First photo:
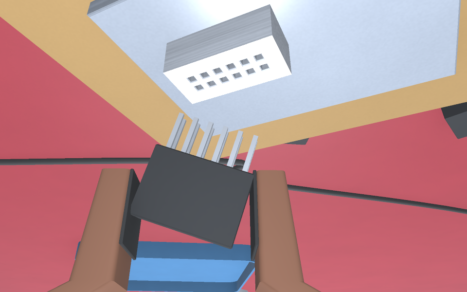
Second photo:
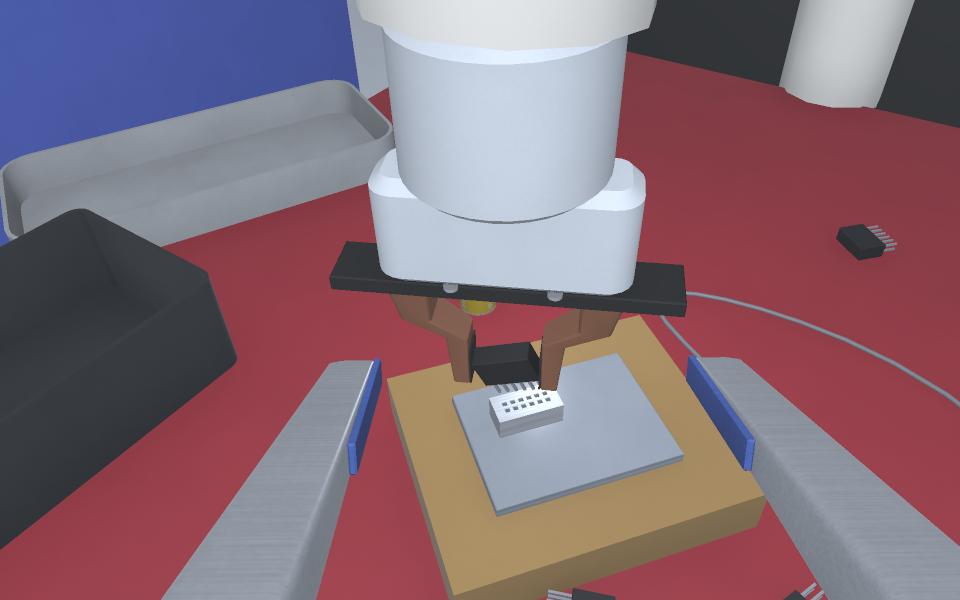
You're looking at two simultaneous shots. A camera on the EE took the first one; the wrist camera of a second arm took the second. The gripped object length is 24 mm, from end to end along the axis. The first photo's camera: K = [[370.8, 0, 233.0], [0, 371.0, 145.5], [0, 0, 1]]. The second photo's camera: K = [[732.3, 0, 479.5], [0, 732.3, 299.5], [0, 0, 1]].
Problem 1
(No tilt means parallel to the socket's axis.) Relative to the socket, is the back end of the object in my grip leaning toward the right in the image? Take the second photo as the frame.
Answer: No
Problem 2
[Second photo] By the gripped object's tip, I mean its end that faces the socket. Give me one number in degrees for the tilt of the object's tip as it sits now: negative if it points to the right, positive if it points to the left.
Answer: -19°
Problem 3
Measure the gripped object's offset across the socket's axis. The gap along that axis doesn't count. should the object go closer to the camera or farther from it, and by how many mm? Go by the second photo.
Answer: farther from the camera, 3 mm
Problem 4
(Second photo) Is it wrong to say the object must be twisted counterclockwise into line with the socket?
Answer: No
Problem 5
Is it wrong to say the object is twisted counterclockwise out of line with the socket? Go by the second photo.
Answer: Yes
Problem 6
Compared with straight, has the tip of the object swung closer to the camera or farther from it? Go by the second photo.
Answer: farther
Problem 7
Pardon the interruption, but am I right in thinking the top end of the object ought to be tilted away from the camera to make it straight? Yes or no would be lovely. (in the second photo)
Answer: Yes
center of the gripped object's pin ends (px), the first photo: (218, 127)
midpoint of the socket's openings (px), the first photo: (227, 73)
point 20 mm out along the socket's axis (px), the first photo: (226, 146)
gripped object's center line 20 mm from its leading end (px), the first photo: (188, 211)
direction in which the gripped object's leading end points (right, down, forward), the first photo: [0.31, -0.91, 0.29]
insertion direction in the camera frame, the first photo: [0.00, -0.86, 0.51]
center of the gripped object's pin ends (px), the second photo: (521, 385)
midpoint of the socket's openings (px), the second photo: (526, 401)
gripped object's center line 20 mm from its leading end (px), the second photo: (504, 359)
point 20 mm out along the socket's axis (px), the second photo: (526, 367)
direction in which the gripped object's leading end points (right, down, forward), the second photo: [0.36, 0.58, 0.73]
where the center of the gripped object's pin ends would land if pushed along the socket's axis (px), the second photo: (520, 407)
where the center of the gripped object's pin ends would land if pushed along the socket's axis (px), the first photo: (220, 82)
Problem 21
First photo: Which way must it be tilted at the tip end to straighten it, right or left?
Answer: left
